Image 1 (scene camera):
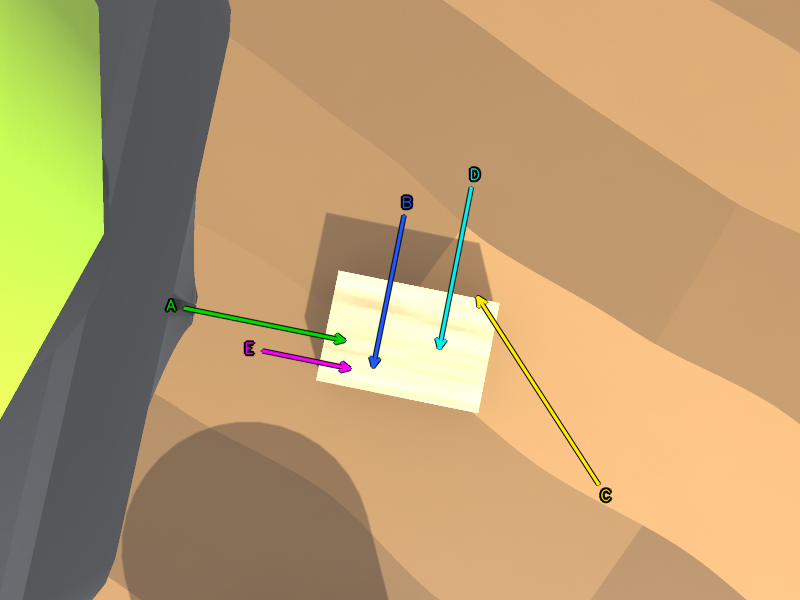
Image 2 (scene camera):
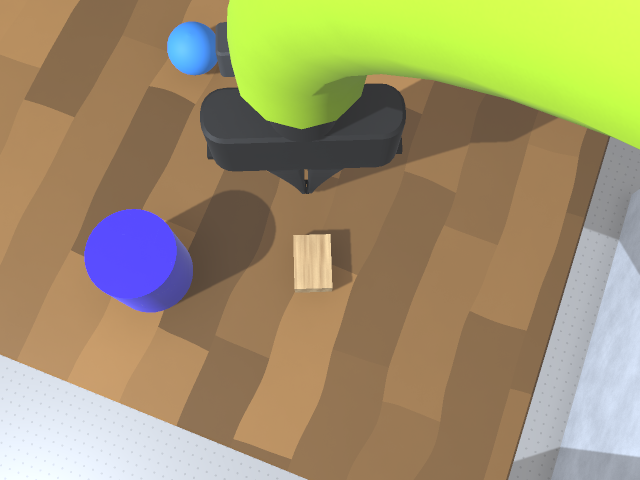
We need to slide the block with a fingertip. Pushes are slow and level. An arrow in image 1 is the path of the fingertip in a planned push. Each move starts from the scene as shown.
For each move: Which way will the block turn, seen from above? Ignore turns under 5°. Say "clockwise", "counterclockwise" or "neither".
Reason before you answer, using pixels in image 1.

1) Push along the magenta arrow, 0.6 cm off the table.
Center of mass: (407, 342)
Path: (263, 351) to (349, 368)
Looking along the push, its line passes 1.0 cm right of the center of mass.
Pushing on the right turns it counterclockwise.
Answer: counterclockwise

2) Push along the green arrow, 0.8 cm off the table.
Center of mass: (407, 342)
Path: (184, 308) to (344, 340)
Looking along the push, its line passes 0.3 cm right of the center of mass.
That leaves almost no lever to turn it.
Answer: neither
